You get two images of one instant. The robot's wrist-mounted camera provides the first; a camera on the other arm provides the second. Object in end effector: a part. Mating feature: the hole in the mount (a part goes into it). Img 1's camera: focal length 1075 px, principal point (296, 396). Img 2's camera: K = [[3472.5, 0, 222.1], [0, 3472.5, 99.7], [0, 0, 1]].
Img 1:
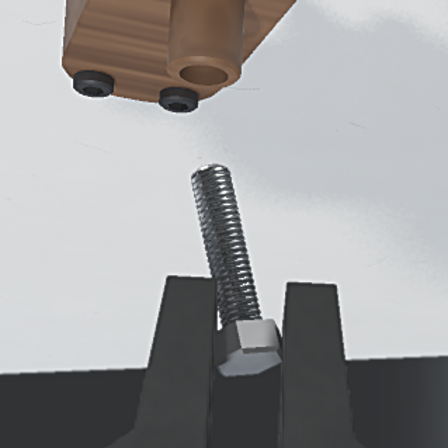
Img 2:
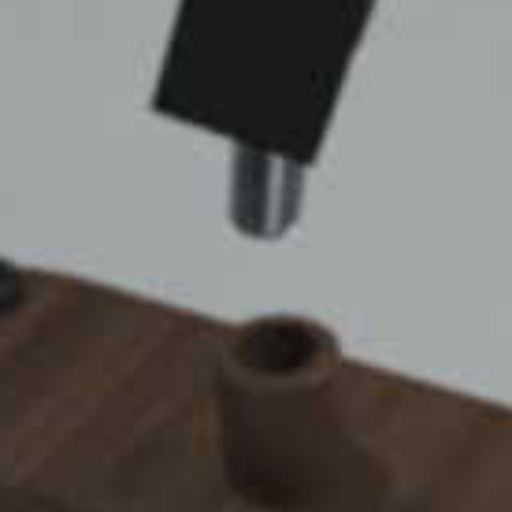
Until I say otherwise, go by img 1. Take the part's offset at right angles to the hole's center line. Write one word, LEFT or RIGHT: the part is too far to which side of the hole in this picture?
RIGHT
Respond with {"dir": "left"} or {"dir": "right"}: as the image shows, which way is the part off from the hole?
{"dir": "right"}
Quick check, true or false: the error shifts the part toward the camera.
True
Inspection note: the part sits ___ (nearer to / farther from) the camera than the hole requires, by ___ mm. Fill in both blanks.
Nearer to, 0.6 mm
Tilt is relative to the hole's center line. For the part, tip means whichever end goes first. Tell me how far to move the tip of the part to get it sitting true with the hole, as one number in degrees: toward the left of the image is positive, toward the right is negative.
-13°
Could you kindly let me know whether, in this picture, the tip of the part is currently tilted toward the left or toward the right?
The tip is tilted toward the left.
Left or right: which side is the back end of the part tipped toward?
Right
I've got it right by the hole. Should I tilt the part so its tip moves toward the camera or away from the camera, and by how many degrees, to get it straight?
Tip toward the camera, 12°
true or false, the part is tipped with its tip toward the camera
false
